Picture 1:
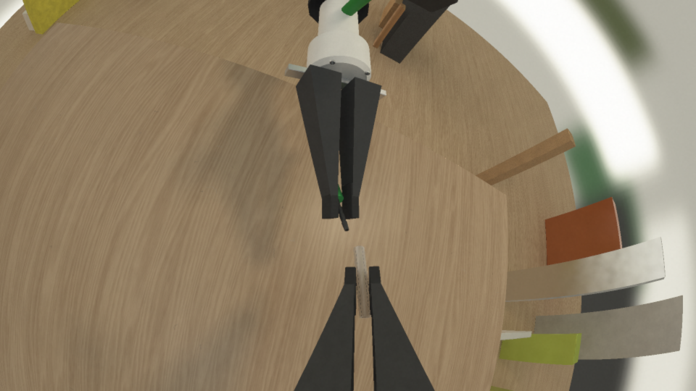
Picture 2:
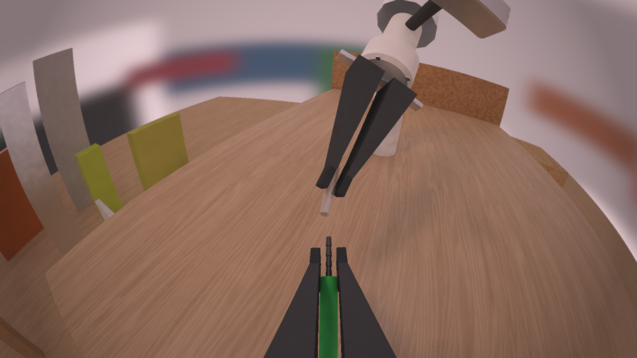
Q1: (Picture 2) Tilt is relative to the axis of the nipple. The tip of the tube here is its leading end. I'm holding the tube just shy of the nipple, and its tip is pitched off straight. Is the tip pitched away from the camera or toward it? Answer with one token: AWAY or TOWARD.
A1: TOWARD
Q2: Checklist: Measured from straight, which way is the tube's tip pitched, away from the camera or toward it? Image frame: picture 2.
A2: The tip is pitched 5.9° toward the camera.
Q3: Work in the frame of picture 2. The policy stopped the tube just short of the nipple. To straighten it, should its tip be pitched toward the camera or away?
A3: Its tip should be pitched away from the camera.
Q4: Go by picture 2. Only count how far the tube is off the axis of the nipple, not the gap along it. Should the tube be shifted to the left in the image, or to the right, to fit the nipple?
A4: It should be shifted to the right.
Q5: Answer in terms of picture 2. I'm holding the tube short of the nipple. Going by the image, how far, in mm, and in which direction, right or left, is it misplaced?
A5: 3.1 mm, left
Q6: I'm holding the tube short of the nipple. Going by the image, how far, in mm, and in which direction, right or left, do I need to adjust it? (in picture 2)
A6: 3.1 mm, right
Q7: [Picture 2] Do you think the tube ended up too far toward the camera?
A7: Yes
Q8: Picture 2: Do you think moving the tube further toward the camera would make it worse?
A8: Yes
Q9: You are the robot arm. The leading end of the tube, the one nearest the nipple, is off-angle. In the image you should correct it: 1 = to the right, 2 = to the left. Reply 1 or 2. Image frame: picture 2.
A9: 1
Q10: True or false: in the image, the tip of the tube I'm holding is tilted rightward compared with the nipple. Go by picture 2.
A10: False
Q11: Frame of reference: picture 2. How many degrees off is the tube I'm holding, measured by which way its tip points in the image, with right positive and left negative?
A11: -11.5°
